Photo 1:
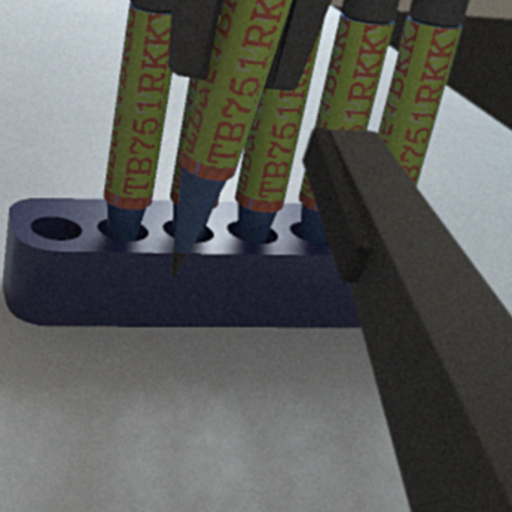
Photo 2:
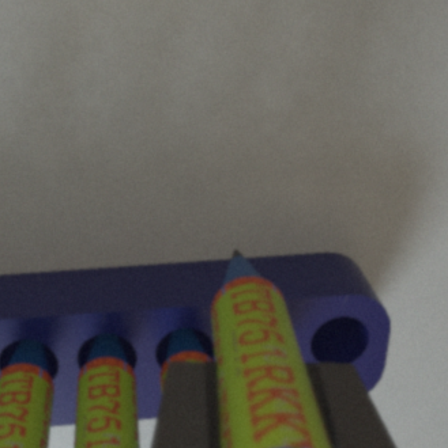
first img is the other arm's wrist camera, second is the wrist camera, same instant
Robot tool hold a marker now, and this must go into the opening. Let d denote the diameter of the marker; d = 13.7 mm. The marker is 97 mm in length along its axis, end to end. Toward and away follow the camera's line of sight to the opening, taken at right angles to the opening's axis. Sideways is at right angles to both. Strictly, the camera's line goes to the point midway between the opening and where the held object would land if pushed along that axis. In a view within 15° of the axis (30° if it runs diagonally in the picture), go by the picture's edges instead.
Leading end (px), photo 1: [173, 274]
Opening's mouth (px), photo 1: [56, 228]
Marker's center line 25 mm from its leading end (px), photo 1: [199, 192]
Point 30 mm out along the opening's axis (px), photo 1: [67, 129]
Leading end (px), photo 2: [236, 252]
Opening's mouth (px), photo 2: [339, 342]
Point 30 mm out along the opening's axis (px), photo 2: [375, 415]
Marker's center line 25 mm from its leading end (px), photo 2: [245, 295]
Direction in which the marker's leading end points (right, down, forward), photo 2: [0.01, -0.50, 0.87]
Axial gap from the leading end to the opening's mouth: 1.1 mm
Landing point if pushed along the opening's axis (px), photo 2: [235, 250]
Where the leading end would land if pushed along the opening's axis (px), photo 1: [173, 278]
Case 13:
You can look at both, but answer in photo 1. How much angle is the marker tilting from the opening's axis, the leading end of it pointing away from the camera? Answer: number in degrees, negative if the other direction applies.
4
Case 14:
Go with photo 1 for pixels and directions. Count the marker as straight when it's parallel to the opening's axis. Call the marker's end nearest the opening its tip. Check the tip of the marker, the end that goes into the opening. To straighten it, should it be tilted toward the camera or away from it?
Toward the camera
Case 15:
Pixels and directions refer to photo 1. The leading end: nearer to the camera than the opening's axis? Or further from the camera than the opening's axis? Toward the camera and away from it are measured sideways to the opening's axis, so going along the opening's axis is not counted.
Nearer
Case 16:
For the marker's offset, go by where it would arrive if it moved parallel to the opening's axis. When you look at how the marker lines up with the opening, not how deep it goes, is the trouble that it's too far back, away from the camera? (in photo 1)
No
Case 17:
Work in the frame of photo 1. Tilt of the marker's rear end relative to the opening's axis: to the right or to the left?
Right
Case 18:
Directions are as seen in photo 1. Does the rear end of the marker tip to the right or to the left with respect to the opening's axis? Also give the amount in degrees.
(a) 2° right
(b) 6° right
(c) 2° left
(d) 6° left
b
